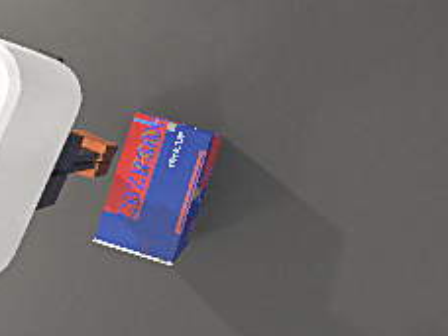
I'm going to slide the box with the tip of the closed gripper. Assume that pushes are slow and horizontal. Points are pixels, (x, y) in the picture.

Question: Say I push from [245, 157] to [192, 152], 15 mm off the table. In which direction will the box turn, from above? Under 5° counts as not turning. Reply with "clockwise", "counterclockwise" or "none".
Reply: counterclockwise
